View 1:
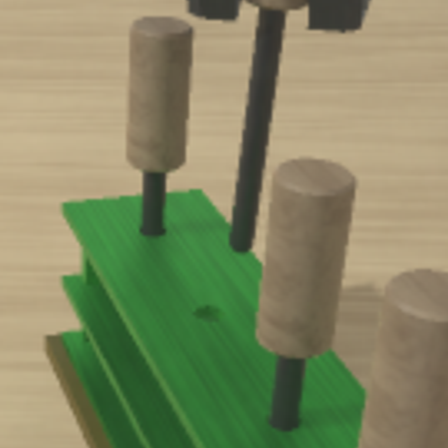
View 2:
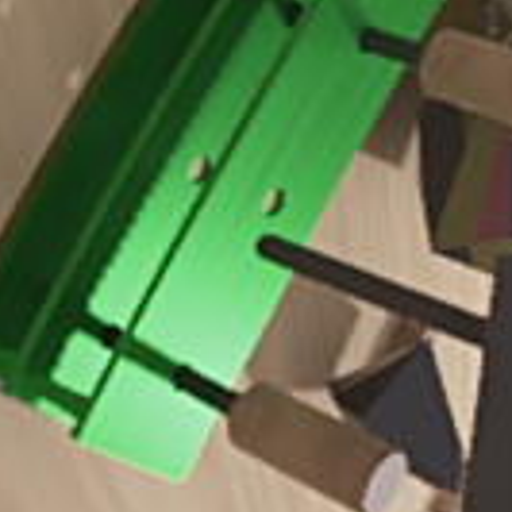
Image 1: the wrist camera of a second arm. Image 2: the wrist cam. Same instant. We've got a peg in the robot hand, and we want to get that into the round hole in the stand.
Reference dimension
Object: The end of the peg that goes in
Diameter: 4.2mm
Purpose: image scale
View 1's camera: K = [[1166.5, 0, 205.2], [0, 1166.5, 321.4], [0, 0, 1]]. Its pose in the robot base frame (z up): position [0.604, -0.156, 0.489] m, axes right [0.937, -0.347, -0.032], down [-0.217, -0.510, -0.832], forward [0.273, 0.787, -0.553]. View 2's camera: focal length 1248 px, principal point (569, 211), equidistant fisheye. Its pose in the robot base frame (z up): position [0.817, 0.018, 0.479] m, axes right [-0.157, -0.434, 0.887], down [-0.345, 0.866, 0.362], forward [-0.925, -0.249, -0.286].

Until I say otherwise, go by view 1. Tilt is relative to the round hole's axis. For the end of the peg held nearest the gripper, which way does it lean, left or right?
right

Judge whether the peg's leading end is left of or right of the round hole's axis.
Right

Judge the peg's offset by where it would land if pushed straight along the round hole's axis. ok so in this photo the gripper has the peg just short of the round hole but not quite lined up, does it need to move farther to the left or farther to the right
farther to the left

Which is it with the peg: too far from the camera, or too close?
Too far from the camera, 10.0 mm.

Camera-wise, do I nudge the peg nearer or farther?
nearer
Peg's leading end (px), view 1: (239, 252)
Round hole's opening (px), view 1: (209, 313)
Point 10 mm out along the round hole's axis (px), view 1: (214, 258)
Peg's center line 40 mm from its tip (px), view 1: (272, 11)
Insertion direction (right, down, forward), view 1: [-0.07, 0.85, 0.52]
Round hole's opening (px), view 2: (274, 203)
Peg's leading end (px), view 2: (257, 242)
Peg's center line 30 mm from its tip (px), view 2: (431, 312)
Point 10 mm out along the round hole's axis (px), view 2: (326, 225)
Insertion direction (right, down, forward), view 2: [-0.87, -0.32, 0.38]
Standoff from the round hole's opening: 6.2 mm
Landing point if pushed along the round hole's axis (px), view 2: (226, 228)
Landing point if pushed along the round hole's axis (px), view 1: (236, 285)
